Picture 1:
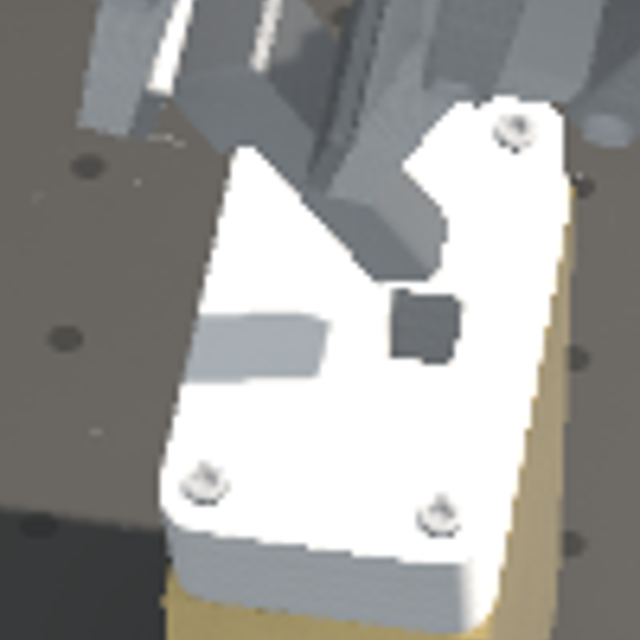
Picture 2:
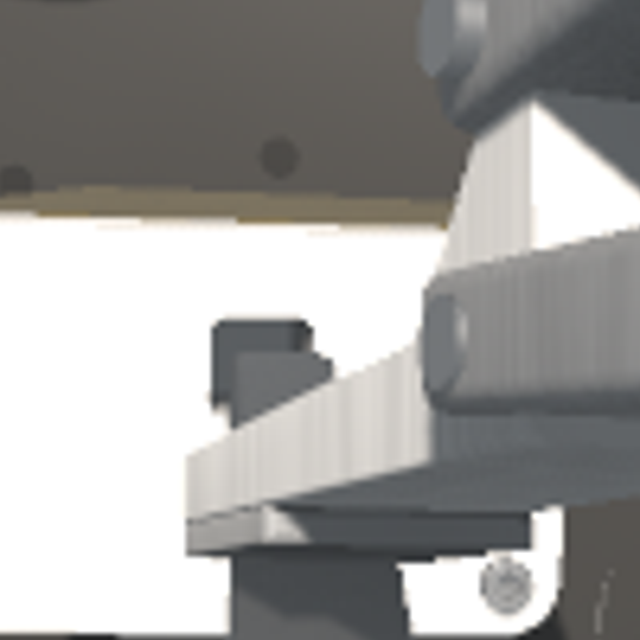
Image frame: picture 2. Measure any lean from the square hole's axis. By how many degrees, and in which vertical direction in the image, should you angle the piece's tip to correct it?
26° down
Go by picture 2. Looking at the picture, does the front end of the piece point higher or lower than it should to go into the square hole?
higher
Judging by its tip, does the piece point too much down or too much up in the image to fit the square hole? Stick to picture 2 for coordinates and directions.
up
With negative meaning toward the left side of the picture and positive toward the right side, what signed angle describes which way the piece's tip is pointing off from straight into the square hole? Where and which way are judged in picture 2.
+2°
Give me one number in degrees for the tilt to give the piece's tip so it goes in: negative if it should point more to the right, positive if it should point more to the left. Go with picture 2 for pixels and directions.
+2°
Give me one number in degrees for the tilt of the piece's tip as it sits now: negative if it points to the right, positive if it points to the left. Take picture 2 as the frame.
-2°
